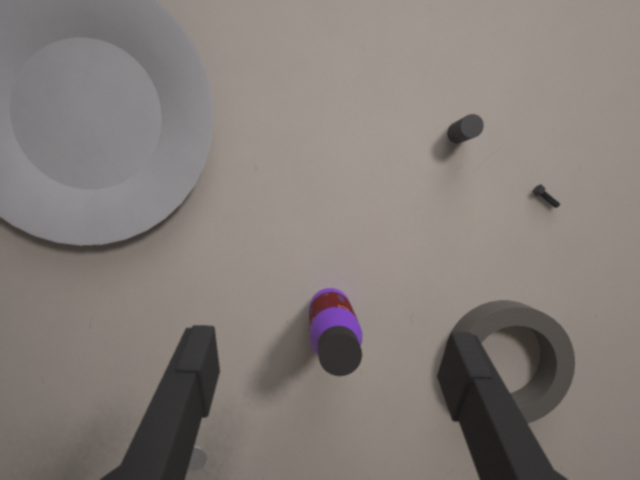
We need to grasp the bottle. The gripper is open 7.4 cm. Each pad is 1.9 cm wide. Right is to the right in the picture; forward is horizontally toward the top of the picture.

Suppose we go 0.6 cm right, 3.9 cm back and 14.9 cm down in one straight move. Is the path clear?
Yes.
